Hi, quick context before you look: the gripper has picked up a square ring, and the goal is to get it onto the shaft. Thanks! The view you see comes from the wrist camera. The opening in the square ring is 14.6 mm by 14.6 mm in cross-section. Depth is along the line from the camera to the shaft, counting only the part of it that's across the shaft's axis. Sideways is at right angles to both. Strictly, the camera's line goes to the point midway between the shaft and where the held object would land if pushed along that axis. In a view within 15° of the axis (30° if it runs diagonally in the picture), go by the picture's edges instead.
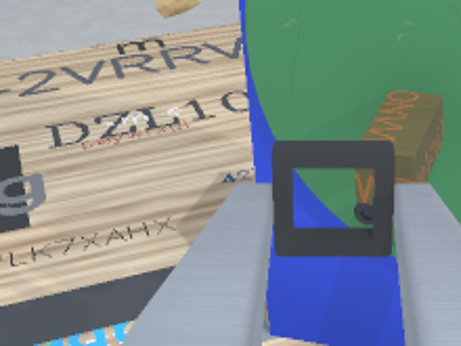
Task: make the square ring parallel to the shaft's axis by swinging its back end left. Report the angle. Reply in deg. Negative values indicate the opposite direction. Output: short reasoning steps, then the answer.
Leading end at [333, 193]
10 mm back along its center line: [333, 220]
If it were straight, that would be at [316, 222]
The difference has a component of 14.4 px right
At about 5.81 px/mm, that's 14.4 / 5.81 = 2.5 mm
Its back end leans asin(2.5 / 10) = 14° that way, so its leading end points left
Answer: 14
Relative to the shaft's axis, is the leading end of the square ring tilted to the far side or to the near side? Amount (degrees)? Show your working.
Leading end at [333, 193]
10 mm back along its center line: [333, 220]
If it were straight, that would be at [316, 222]
The difference has a component of 8.0 px to the near side
At about 4.62 px/mm, that's 8.0 / 4.62 = 1.7 mm
Its back end leans asin(1.7 / 10) = 10° that way, so its leading end points to the far side
Answer: far side, 10°
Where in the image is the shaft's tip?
[384, 180]
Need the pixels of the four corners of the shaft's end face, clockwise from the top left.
[354, 150], [414, 156], [413, 209], [355, 202]
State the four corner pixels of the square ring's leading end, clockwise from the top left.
[272, 139], [394, 139], [390, 243], [276, 243]
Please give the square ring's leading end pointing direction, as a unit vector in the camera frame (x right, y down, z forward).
[0.00, -0.46, 0.89]
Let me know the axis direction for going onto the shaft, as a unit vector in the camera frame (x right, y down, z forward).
[0.30, -0.49, 0.82]
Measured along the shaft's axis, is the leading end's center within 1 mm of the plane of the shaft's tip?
no
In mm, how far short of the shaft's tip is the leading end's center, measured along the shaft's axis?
10.1 mm
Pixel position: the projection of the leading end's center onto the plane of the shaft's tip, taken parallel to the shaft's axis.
[349, 166]
